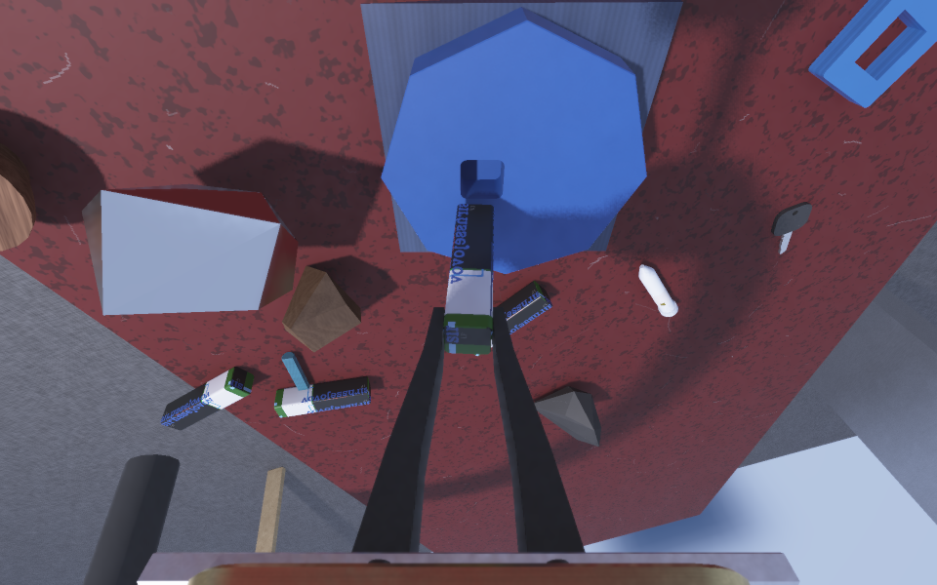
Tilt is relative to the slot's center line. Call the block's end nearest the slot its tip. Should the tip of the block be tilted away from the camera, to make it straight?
Yes
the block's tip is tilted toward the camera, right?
yes
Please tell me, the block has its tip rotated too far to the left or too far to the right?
Too far to the right.
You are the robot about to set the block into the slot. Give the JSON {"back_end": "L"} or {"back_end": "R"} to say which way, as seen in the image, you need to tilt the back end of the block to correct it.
{"back_end": "R"}
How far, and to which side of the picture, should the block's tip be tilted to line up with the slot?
3.3° to the left
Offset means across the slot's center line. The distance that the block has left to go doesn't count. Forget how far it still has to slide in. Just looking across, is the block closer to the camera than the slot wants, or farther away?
farther away
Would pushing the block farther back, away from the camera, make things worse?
Yes
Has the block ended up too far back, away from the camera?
Yes
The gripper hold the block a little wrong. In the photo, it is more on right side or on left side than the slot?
Left side
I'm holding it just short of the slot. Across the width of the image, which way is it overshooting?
To the left.
